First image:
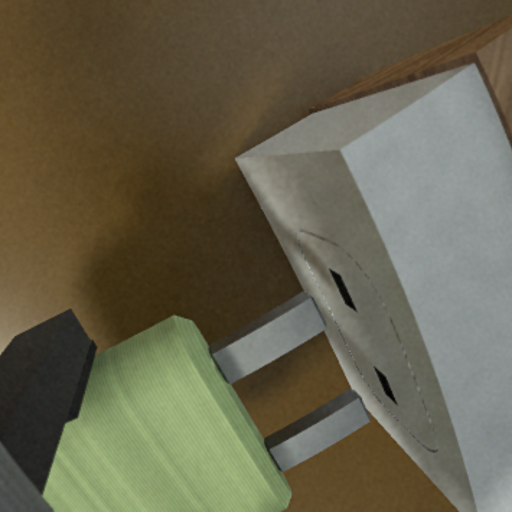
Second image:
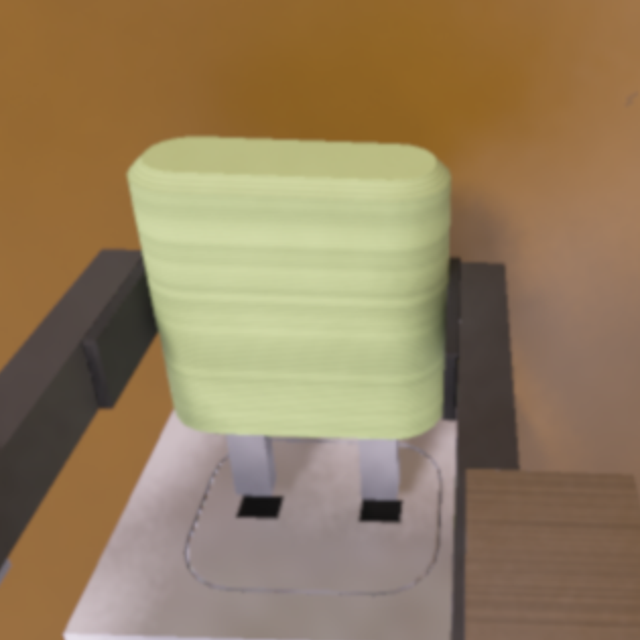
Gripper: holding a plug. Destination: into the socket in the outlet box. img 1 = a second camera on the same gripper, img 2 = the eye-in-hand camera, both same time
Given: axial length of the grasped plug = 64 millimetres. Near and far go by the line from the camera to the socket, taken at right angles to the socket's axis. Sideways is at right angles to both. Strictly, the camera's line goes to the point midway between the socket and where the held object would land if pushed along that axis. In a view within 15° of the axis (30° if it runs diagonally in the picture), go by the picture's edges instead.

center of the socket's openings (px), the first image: (366, 340)
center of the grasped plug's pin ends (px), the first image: (341, 358)
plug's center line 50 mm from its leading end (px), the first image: (87, 485)
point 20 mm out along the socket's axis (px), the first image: (266, 401)
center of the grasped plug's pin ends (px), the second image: (318, 490)
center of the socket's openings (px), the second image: (320, 508)
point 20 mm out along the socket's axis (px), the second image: (313, 426)
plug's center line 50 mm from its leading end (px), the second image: (298, 246)
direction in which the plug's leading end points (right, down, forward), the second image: [-0.04, 0.86, 0.51]
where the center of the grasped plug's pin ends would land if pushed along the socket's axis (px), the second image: (320, 511)
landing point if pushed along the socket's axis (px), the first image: (367, 341)
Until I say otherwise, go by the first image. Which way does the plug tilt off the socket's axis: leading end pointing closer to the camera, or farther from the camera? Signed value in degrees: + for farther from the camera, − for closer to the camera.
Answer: 0.0
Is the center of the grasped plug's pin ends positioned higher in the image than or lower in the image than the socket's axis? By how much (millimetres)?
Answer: 0 mm
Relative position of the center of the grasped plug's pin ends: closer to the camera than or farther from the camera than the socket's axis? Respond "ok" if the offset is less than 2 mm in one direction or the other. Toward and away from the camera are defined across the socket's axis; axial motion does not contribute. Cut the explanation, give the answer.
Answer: ok
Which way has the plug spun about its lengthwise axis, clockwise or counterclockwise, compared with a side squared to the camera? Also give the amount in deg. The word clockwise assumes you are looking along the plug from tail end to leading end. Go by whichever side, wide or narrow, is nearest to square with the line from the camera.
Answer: clockwise, 31.8°
